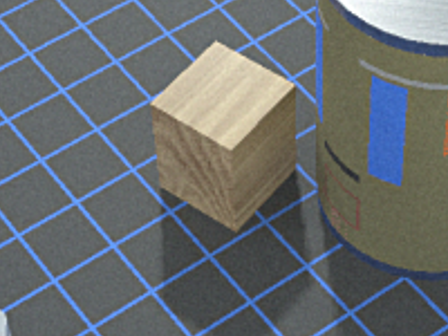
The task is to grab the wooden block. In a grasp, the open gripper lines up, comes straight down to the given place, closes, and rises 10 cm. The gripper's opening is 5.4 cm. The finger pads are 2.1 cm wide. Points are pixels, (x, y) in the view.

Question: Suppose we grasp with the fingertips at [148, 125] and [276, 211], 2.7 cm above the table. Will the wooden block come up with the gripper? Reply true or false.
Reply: true
